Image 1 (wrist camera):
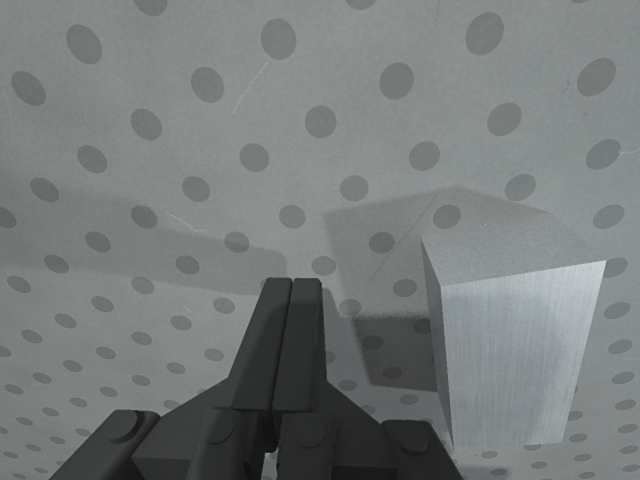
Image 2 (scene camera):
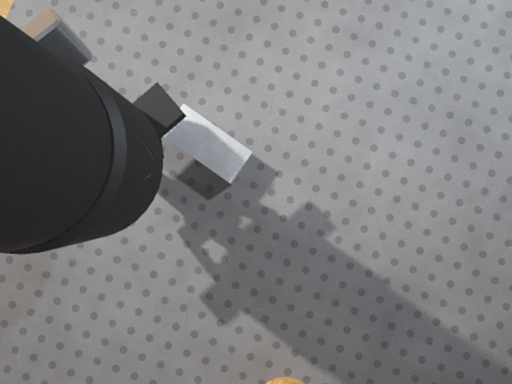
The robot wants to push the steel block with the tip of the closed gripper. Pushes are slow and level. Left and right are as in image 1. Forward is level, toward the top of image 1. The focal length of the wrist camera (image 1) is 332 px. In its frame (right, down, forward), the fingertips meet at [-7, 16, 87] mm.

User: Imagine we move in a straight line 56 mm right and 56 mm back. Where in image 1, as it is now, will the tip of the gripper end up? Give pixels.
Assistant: [462, 425]

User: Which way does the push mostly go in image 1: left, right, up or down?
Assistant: right

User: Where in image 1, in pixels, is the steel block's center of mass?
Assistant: [496, 346]

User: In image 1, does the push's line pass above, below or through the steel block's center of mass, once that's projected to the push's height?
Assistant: Below it

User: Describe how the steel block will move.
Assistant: It slides, and turns counterclockwise by about 20° (seen from above).
